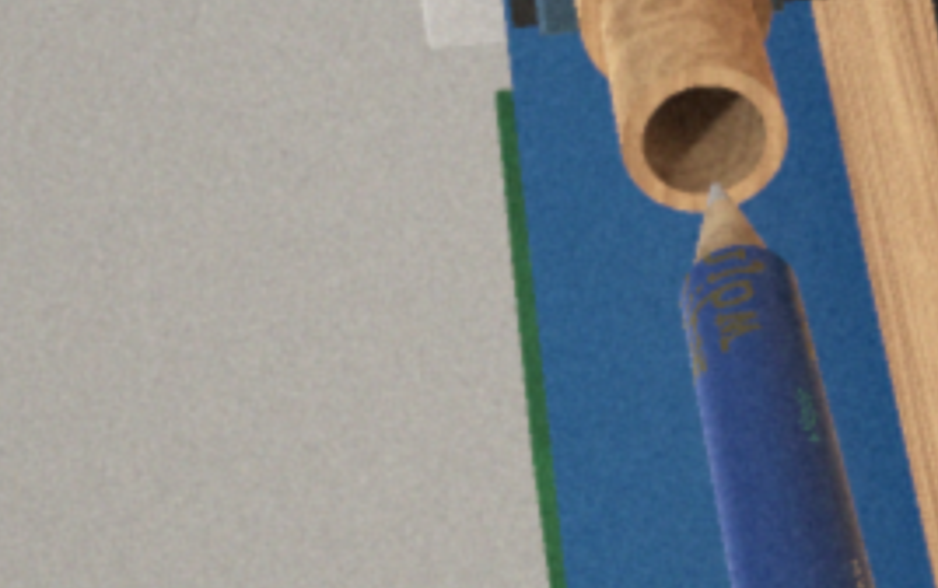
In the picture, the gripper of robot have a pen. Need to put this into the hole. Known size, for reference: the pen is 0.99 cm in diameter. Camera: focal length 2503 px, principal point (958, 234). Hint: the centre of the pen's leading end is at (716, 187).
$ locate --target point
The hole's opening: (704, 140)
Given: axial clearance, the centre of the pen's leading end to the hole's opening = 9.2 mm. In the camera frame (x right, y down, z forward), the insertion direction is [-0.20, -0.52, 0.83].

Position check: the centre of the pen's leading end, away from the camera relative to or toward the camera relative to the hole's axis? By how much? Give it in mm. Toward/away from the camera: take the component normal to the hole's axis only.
0 mm
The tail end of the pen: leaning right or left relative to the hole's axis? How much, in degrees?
0 degrees
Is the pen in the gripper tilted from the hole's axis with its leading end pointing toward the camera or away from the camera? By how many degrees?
0 degrees
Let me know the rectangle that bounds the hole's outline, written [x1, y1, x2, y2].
[641, 85, 766, 194]
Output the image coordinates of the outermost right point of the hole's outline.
(766, 126)
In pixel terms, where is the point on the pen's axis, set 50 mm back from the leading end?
(792, 539)
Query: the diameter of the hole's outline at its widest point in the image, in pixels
126 px
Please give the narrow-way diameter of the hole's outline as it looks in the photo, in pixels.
108 px
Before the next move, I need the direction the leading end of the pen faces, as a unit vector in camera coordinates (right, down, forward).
[-0.19, -0.53, 0.83]
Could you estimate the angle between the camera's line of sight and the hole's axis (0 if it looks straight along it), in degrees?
30 degrees
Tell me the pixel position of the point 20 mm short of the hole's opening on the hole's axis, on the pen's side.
(731, 254)
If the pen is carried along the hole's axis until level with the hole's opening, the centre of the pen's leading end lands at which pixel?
(704, 137)
